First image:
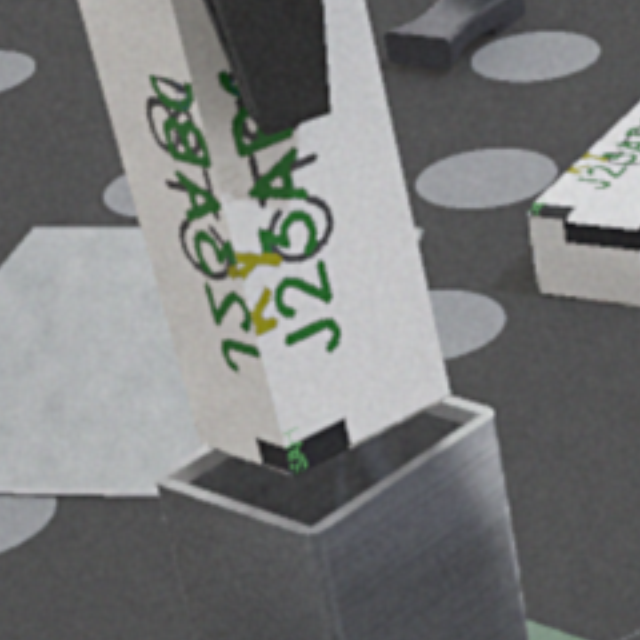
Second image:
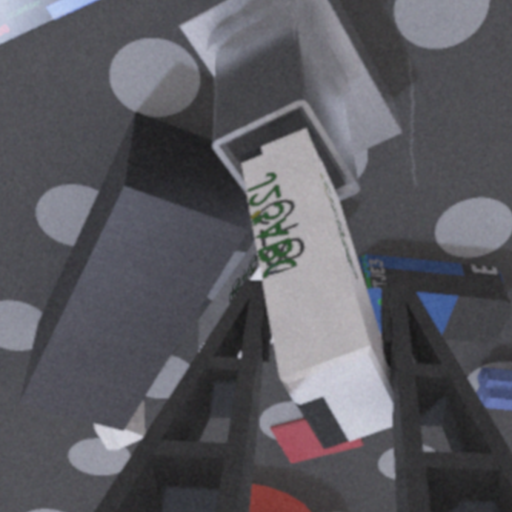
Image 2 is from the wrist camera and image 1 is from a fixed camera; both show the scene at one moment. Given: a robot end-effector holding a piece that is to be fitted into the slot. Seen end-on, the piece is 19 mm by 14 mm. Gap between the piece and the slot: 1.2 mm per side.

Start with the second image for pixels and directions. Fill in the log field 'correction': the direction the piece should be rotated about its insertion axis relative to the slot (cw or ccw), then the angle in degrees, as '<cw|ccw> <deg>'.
ccw 7
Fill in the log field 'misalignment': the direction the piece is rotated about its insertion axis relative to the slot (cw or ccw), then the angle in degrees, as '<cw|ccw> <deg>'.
cw 7
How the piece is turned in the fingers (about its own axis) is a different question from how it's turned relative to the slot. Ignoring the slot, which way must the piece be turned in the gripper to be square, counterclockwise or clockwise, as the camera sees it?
It must be turned clockwise in the gripper.
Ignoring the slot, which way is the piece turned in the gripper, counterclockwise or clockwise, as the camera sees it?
It's turned counterclockwise in the gripper.
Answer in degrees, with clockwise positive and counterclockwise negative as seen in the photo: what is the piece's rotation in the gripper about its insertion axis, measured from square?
-20°
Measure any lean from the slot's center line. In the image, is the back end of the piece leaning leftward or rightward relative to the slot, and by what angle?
Rightward, 5°
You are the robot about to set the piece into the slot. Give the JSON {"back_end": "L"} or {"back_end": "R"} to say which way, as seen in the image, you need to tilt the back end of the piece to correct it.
{"back_end": "L"}
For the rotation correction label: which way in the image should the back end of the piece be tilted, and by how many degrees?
Left, 5°
